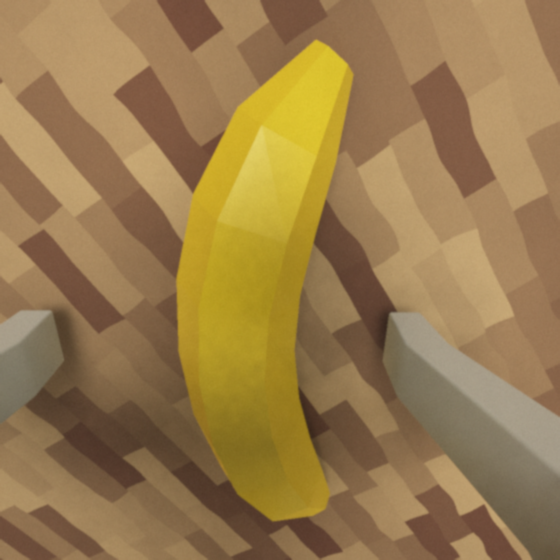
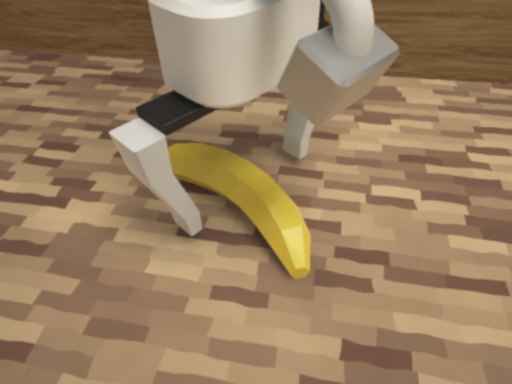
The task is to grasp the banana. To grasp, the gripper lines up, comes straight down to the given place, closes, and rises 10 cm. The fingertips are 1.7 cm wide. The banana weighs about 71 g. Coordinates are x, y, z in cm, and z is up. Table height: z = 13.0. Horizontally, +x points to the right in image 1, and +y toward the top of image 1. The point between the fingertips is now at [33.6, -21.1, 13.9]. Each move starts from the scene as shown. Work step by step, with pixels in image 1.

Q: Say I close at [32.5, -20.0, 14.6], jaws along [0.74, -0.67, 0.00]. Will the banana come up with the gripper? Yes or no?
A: Open fingertips: [6, 198] and [304, 410]
Their height above the table: 1.6 cm
Way in: a finger hits the banana at [286, 447].
Answer: No

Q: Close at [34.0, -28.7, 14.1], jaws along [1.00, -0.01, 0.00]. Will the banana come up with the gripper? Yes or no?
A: Open fingertips: [115, 522] and [375, 522]
Their height above the table: 1.1 cm
Way in: clear.
The fingers overlap it by 0.4 cm from their tips.
They meet a corner or a slope.
That's too steep for friction to hold.
Answer: No
